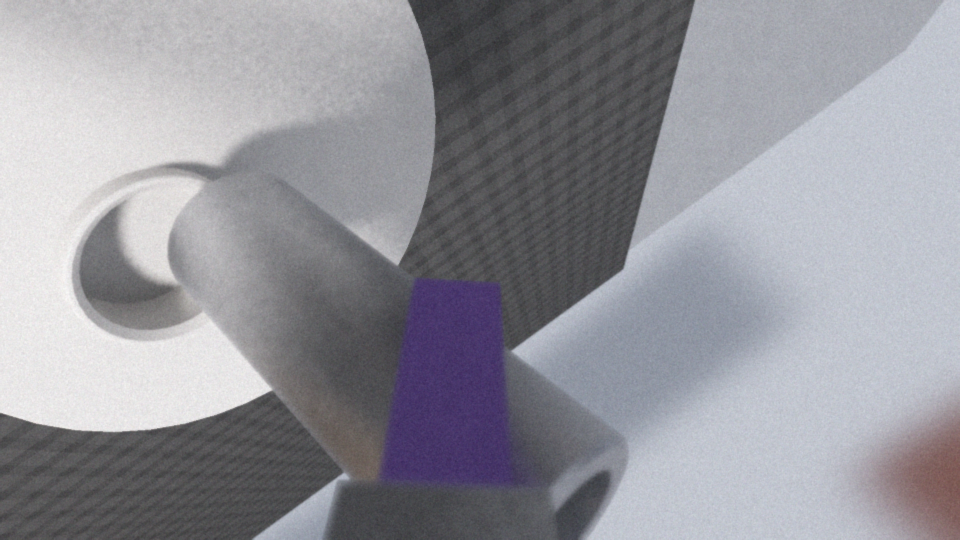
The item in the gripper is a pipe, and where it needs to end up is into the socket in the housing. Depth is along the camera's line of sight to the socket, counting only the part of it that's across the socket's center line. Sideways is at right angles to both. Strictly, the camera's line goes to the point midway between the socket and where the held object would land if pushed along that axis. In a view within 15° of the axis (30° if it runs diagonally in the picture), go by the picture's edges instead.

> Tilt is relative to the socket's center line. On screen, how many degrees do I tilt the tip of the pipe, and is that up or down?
5°, down
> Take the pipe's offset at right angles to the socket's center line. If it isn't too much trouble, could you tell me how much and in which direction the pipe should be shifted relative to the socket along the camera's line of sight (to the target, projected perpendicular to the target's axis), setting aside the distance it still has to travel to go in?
1.3 mm toward the camera
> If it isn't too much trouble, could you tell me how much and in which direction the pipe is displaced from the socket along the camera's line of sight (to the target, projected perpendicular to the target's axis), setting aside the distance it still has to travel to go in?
1.3 mm away from the camera
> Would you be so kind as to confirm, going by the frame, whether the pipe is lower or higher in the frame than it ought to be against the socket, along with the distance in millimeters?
Higher, 14.2 mm
